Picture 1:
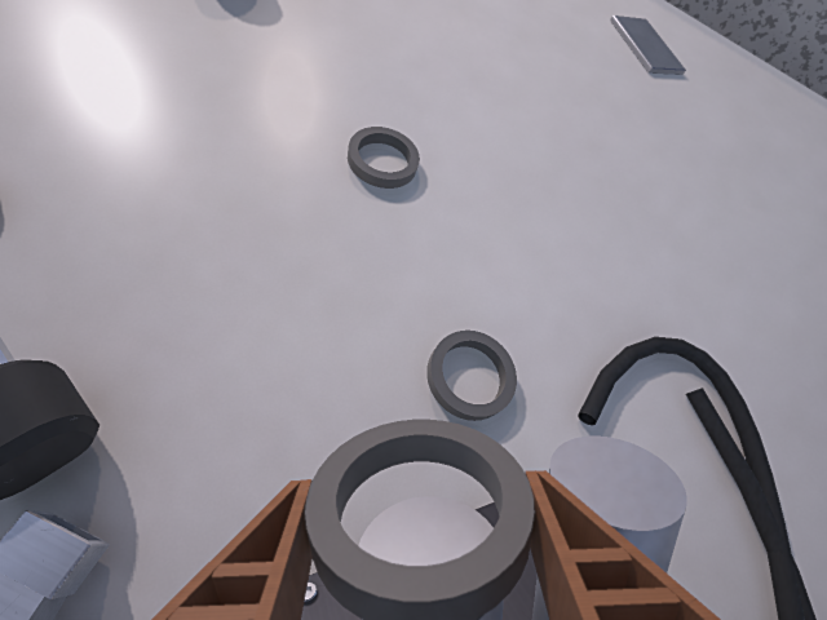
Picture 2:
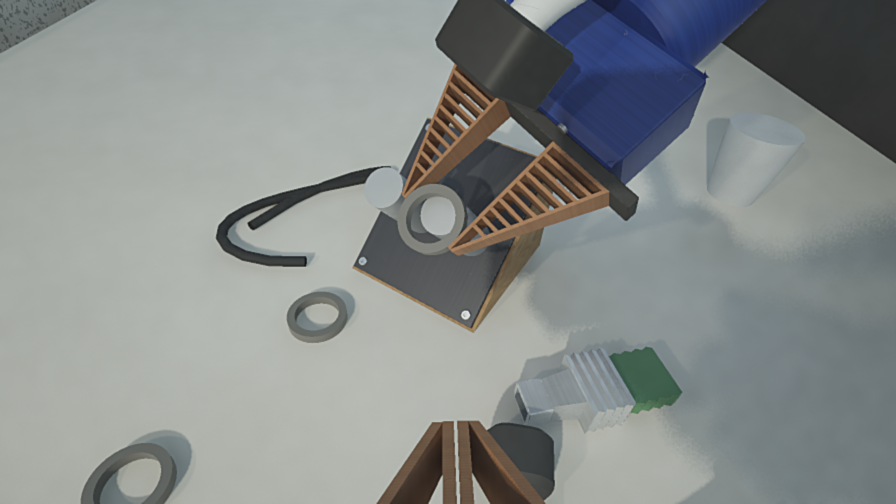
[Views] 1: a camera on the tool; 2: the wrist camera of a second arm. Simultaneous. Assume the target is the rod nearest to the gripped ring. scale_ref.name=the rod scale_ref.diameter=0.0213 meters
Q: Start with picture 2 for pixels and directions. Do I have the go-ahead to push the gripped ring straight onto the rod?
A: Not yet. Move the gripped ring 3 mm right and 4 mm up in the image. Then push it straight on.

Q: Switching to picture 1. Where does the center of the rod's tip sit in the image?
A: (429, 554)

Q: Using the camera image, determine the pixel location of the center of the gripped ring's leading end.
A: (420, 518)

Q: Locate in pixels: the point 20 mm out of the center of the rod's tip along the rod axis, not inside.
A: (426, 443)

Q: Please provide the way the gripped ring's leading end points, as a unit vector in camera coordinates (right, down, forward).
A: [0.03, 0.92, 0.40]

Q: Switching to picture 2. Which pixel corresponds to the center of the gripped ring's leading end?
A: (434, 221)

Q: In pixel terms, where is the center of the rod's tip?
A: (441, 213)

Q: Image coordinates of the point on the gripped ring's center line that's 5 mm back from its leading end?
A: (430, 218)

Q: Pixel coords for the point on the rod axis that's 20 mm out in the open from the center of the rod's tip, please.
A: (426, 200)

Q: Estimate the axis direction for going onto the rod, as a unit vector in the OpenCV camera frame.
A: [0.31, 0.20, 0.93]

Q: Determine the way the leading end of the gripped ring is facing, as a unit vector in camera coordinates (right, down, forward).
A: [0.31, 0.20, 0.93]

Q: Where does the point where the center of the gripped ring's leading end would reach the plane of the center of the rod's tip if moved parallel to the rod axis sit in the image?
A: (435, 222)

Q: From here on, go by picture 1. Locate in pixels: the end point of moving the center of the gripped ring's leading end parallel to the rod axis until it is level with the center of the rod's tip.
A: (420, 526)
